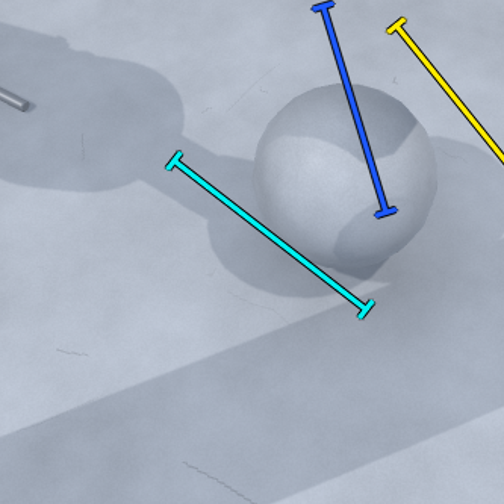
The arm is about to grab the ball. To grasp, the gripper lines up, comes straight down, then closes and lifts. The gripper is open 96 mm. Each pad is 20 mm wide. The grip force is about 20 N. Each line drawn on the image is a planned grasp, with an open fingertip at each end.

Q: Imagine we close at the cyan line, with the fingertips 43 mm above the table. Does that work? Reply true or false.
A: false
